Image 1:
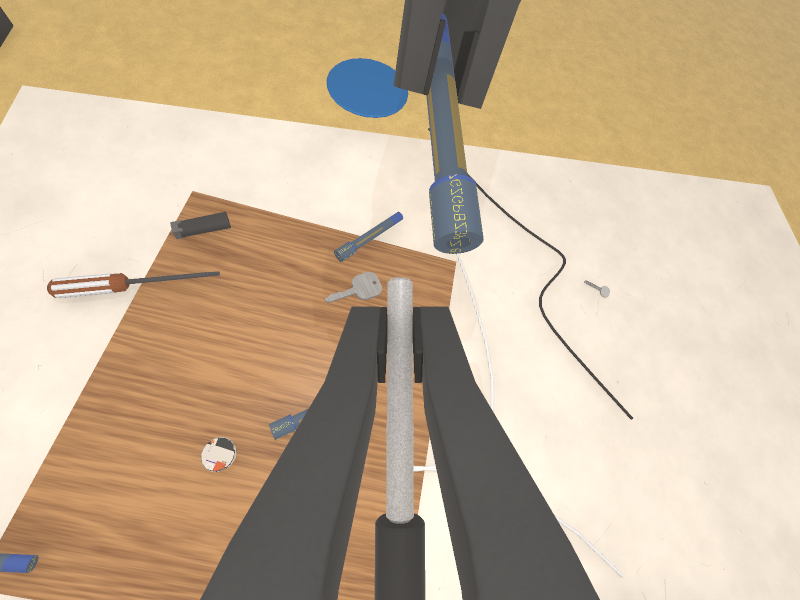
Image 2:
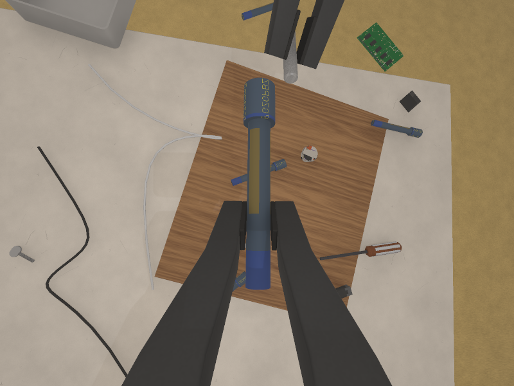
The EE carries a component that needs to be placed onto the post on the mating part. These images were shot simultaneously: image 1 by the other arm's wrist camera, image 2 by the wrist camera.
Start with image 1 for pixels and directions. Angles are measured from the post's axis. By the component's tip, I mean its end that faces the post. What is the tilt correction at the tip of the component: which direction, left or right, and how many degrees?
Left, 4°
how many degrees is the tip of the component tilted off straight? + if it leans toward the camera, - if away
+8°
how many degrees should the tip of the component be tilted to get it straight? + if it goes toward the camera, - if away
-8°
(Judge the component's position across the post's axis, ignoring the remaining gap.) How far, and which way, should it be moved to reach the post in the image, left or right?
16.1 mm left
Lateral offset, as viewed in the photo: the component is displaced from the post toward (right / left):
Right
